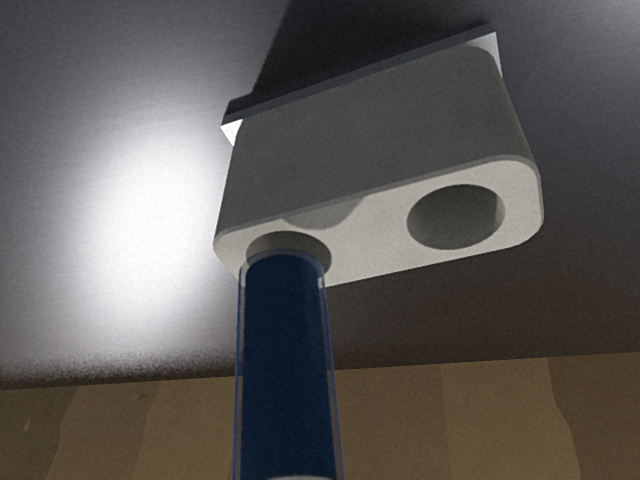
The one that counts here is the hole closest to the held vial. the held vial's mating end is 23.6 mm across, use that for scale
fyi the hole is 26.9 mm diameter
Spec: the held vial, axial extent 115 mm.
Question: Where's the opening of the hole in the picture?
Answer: (288, 259)
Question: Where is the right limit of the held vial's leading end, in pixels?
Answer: (319, 272)
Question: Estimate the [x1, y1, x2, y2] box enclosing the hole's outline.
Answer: [245, 230, 332, 284]
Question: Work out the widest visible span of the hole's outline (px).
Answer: 87 px
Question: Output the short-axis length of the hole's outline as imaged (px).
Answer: 54 px
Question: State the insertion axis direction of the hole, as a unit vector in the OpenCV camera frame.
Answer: [0.03, -0.76, 0.65]
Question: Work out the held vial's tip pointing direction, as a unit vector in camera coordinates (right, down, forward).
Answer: [-0.07, -0.75, 0.66]
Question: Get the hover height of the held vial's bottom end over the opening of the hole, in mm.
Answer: 12 mm
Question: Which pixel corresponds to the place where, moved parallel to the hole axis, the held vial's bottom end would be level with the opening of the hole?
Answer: (284, 238)
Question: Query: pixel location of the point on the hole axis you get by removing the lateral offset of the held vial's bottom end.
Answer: (286, 292)
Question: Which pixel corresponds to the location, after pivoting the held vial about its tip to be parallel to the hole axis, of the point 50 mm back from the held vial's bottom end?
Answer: (264, 459)
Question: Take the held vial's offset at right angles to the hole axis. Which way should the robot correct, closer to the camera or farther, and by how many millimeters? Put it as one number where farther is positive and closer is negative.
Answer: +10 mm
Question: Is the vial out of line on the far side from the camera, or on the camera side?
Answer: On the camera side, 10 mm.
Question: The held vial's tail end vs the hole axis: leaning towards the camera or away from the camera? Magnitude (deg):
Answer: Towards, 1°
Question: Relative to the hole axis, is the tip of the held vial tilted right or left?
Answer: Left
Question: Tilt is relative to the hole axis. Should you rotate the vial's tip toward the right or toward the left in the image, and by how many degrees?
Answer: Toward the right, 6°
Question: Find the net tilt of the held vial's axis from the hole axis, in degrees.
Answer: 6°
